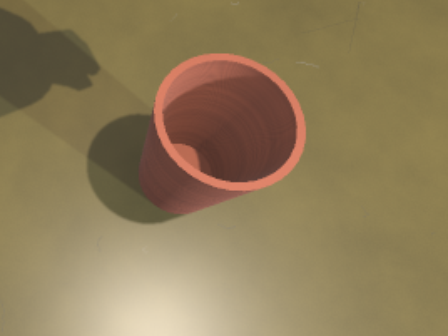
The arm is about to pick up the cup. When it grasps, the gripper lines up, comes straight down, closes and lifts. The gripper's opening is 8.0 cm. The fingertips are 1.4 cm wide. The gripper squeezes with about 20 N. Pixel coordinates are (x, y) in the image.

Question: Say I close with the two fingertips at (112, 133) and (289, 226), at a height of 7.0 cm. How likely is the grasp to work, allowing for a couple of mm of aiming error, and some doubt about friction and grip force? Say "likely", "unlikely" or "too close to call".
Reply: too close to call
